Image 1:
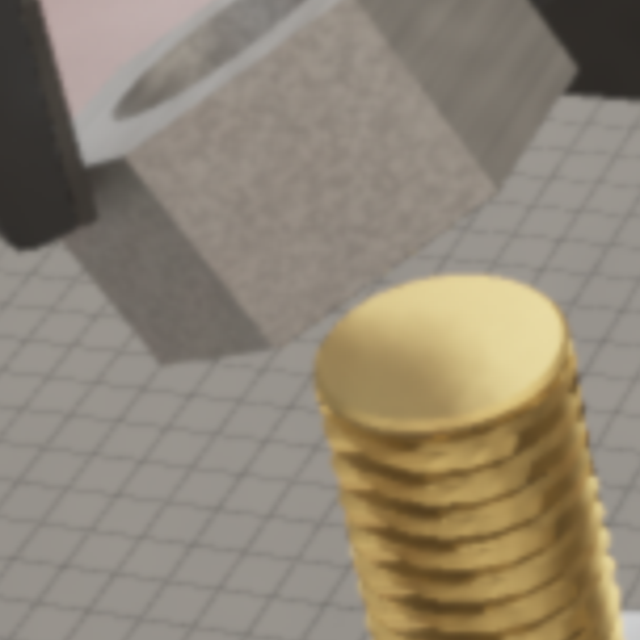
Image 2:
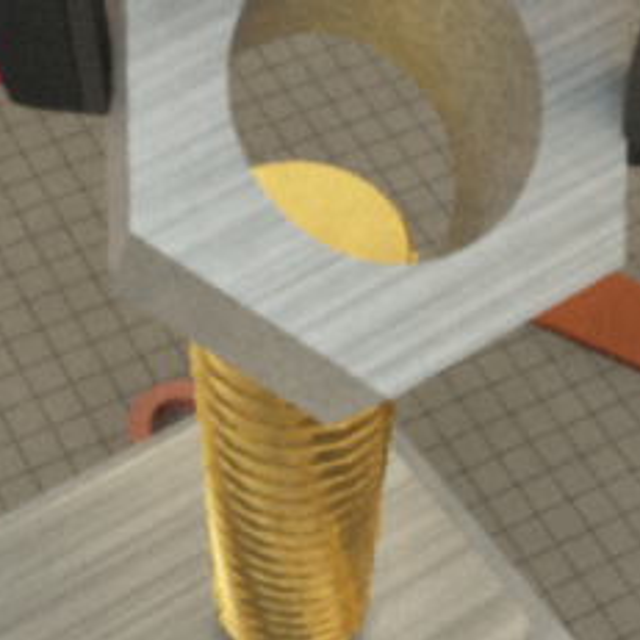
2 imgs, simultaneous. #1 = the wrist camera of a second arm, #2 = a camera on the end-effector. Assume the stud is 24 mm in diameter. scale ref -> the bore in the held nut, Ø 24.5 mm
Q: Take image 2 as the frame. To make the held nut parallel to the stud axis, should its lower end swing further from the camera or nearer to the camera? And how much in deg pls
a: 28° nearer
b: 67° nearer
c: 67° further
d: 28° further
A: a
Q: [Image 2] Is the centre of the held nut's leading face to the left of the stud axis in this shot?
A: No
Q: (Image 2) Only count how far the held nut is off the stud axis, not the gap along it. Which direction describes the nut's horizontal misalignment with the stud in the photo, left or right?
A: Right
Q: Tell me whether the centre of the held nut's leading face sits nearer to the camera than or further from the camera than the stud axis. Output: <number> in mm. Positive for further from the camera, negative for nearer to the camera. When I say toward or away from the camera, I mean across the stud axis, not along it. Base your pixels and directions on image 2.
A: -3.7
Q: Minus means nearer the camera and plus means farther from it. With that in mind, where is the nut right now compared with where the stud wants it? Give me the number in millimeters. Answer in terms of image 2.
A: -3.7 mm
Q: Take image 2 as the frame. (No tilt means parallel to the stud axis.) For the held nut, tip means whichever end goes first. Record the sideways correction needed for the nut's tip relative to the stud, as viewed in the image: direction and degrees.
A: Right, 13°
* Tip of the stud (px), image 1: (440, 346)
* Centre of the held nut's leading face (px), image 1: (370, 219)
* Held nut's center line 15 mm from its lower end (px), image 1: (266, 82)
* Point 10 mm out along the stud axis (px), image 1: (422, 253)
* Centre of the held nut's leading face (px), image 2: (325, 175)
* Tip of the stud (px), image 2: (299, 244)
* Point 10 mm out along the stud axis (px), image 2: (301, 169)
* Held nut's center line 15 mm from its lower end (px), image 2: (370, 119)
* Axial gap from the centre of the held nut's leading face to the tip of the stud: 13.1 mm
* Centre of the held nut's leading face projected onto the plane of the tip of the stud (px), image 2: (320, 275)
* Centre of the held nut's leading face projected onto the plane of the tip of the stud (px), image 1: (395, 341)
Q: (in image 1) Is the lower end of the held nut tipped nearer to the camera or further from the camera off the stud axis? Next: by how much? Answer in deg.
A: 18° nearer
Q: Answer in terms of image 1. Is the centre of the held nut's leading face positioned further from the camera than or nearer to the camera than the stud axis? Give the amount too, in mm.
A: 2.1 mm further
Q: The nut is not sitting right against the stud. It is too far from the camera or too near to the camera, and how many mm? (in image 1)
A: Too far from the camera, by 2.1 mm.
